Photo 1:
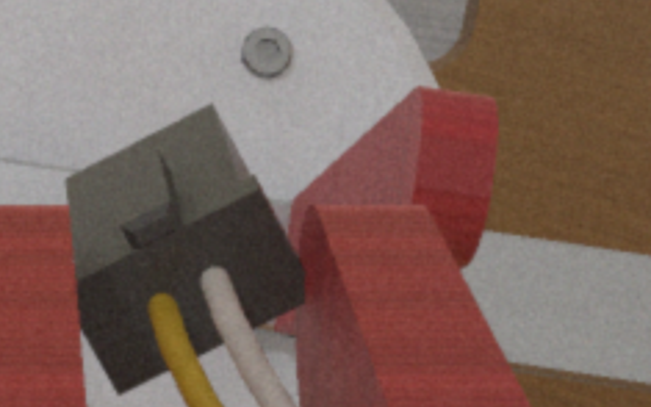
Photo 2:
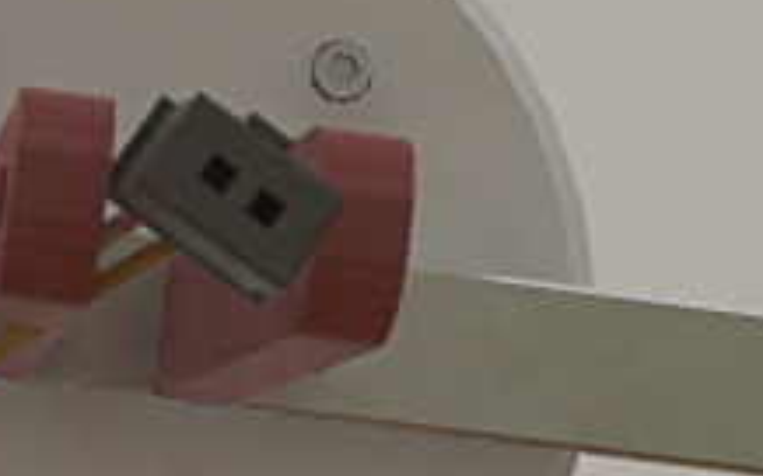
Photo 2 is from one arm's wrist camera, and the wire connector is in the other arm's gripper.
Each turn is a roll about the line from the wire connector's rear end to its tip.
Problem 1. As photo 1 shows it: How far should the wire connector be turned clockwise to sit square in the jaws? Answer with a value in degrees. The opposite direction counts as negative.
28
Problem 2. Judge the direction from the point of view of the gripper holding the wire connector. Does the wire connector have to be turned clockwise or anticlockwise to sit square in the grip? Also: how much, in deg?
28° clockwise
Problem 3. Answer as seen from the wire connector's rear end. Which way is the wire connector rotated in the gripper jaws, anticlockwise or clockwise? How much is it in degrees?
28° anticlockwise
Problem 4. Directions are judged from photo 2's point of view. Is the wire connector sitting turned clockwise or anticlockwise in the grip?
Clockwise
